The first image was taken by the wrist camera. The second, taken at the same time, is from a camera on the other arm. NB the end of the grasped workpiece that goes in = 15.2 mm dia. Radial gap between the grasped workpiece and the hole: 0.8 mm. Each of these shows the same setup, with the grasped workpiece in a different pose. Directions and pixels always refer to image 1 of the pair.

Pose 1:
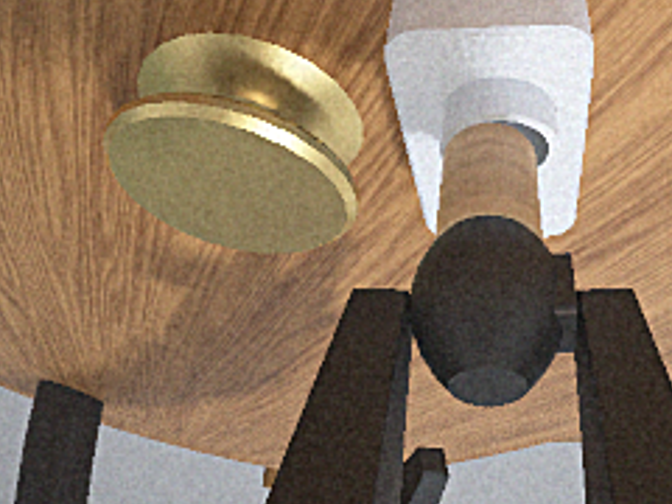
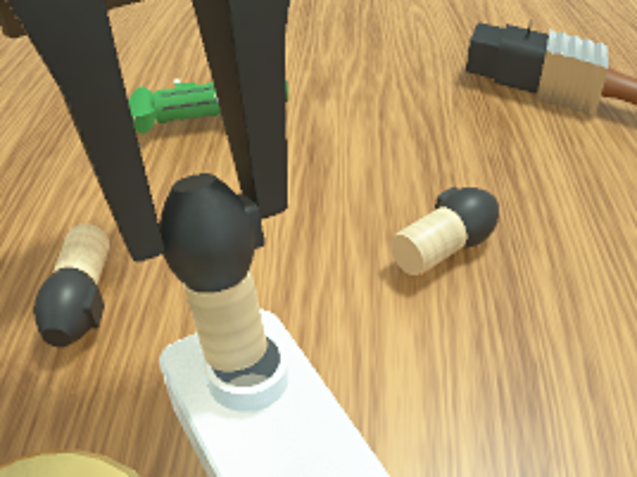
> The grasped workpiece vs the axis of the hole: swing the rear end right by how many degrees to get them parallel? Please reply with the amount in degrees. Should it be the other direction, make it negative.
0
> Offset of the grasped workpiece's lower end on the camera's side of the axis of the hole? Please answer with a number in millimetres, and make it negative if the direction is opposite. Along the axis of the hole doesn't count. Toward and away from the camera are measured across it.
1.2
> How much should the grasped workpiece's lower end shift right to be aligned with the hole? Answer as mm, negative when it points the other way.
1.7
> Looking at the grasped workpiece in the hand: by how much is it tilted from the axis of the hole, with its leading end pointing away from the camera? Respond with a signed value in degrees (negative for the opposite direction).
17
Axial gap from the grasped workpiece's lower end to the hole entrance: 2.2 mm

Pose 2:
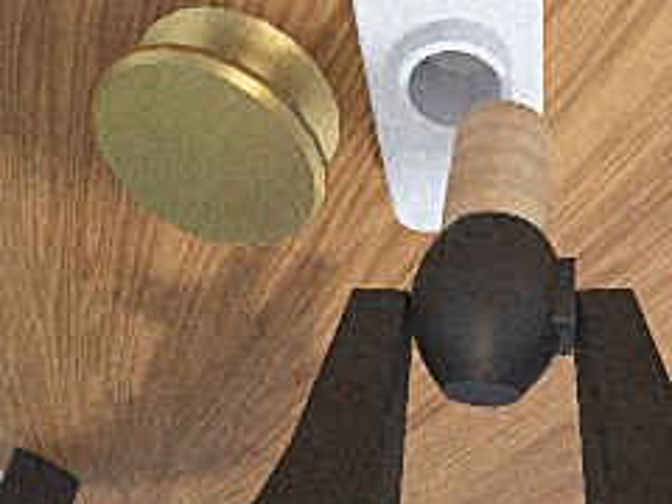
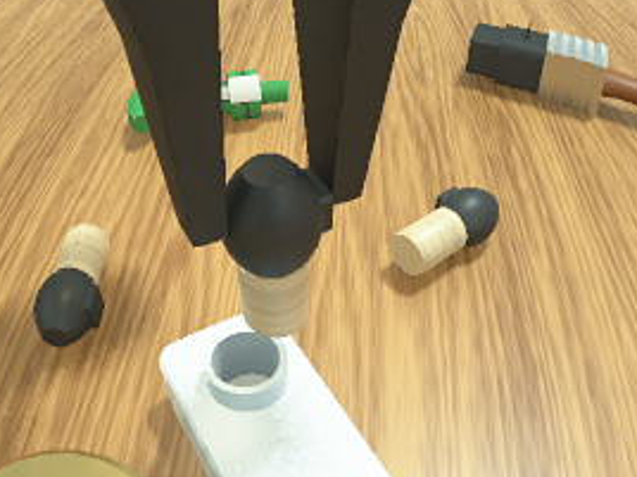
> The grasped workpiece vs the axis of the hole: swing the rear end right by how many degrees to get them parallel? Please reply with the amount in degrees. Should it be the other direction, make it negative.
2
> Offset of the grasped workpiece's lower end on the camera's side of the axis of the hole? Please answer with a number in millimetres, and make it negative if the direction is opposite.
1.0
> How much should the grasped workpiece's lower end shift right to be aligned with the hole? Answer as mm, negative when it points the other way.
-8.7
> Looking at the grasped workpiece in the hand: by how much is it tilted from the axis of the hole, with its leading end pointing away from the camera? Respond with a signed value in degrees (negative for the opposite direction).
-6
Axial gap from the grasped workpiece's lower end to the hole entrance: 11.8 mm

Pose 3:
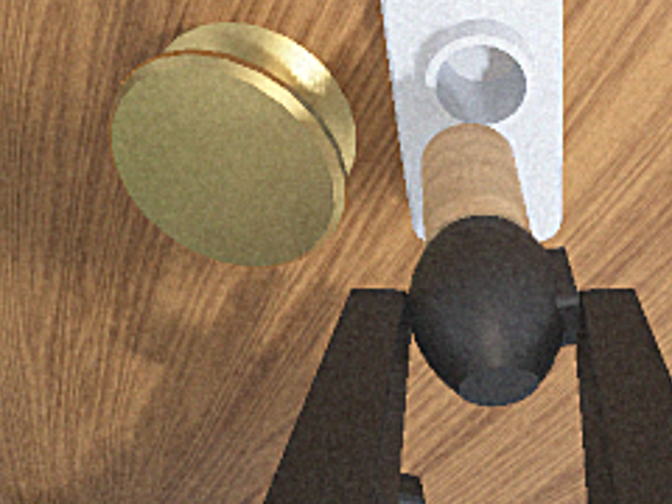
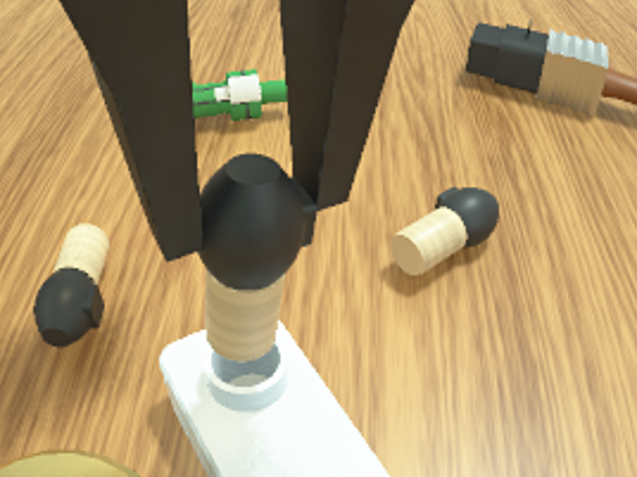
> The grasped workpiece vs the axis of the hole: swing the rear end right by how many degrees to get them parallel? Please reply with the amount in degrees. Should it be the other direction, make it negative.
-7
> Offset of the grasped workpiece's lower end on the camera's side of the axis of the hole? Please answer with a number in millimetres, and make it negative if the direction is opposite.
-5.2
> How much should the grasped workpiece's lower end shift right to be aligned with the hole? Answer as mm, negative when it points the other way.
1.7
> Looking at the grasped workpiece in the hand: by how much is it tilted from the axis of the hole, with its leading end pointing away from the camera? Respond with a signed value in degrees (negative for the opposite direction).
-3
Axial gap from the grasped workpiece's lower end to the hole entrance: 15.5 mm

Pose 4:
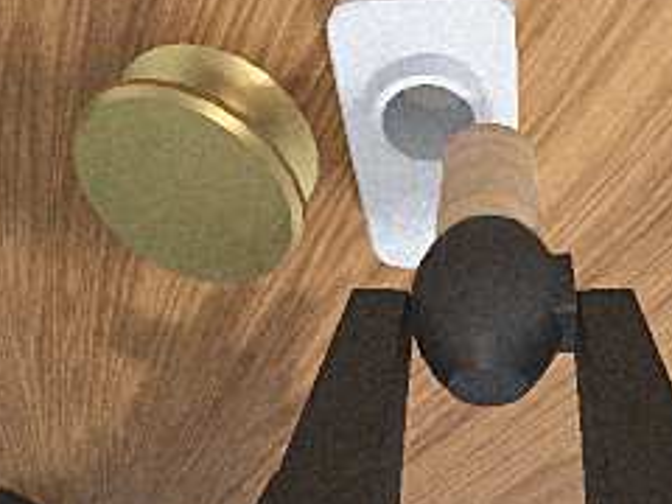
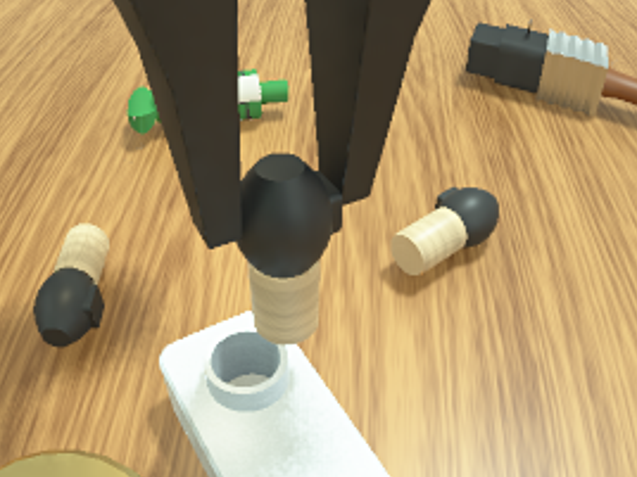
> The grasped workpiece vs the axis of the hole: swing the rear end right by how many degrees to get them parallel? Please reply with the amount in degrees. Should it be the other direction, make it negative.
0
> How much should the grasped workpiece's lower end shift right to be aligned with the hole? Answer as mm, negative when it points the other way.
-10.8
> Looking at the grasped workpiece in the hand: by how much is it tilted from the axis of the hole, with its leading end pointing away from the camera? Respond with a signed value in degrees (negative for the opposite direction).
0
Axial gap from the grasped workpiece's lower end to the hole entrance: 8.7 mm
